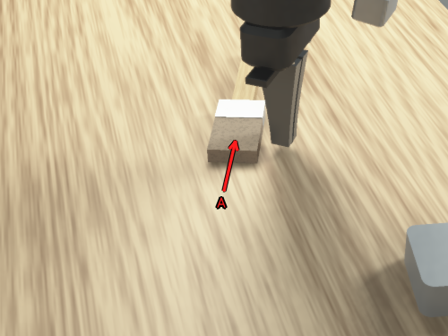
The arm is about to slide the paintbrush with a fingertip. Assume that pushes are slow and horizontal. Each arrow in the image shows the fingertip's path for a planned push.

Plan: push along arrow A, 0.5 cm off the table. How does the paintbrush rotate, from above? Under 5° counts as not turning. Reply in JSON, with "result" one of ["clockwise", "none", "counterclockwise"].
{"result": "none"}

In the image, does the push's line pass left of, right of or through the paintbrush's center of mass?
Through it

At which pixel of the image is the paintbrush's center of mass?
[242, 106]

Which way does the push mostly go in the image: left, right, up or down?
up
